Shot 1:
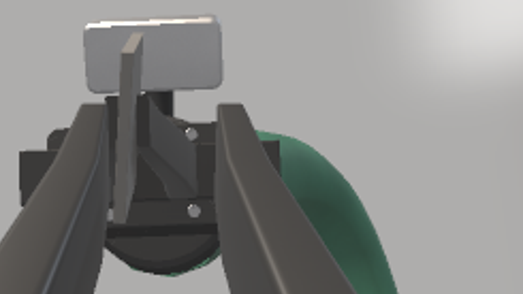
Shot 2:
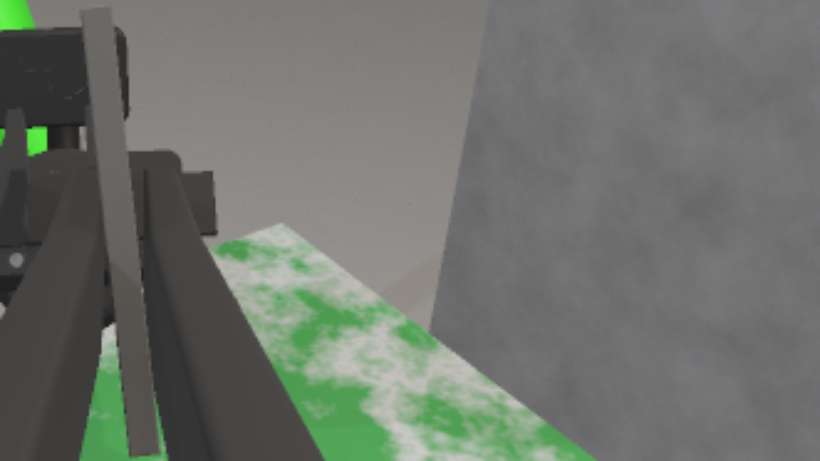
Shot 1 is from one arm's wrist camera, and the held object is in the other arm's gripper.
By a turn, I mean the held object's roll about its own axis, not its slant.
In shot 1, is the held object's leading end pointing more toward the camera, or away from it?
toward

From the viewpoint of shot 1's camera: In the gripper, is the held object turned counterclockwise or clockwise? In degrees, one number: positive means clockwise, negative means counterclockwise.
6

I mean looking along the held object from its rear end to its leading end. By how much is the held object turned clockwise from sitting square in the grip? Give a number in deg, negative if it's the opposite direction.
-6

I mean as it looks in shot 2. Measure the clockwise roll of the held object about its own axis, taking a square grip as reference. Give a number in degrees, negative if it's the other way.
-6
